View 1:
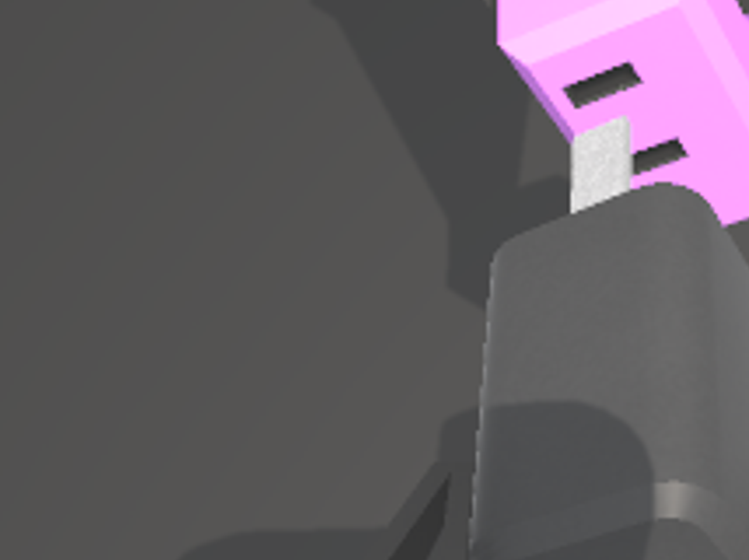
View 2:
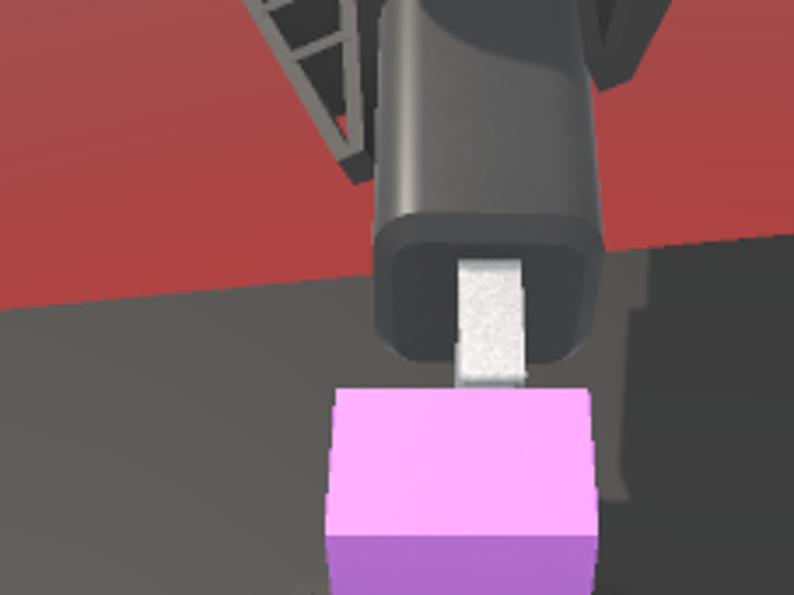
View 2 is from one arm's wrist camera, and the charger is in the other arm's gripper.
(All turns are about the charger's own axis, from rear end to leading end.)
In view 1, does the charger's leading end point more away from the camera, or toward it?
Away
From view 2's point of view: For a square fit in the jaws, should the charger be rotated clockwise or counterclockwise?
Counterclockwise
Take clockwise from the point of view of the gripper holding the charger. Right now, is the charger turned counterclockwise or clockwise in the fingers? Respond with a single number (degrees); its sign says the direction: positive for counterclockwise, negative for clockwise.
27
